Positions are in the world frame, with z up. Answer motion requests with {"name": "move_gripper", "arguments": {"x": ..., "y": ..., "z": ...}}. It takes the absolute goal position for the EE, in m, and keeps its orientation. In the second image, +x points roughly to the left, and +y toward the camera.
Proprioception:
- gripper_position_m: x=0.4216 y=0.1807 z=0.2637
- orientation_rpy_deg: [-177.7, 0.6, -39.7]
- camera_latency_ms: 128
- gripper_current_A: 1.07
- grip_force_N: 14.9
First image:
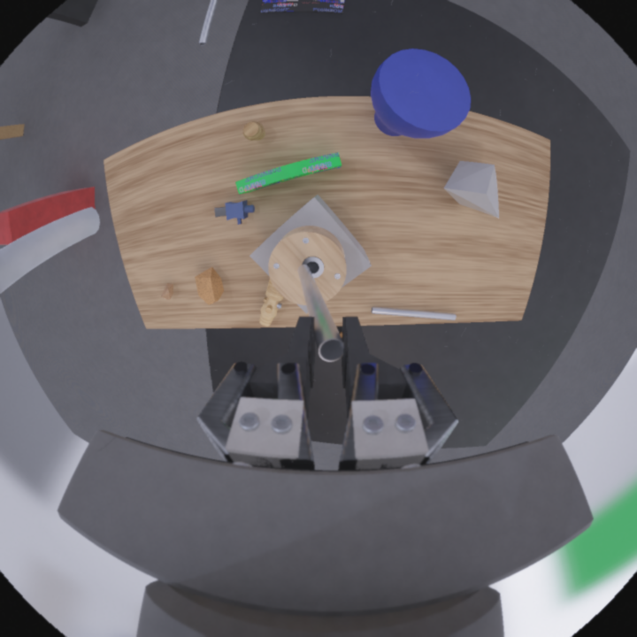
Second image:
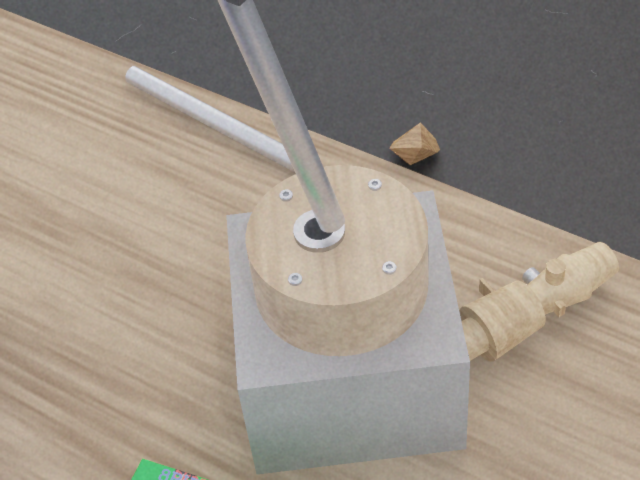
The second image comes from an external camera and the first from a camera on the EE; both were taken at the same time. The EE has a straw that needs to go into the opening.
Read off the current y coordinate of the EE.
0.1807

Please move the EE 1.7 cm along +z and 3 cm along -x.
{"name": "move_gripper", "arguments": {"x": 0.3916, "y": 0.1807, "z": 0.2807}}

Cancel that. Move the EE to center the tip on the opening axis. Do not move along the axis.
{"name": "move_gripper", "arguments": {"x": 0.4269, "y": 0.1757, "z": 0.2637}}
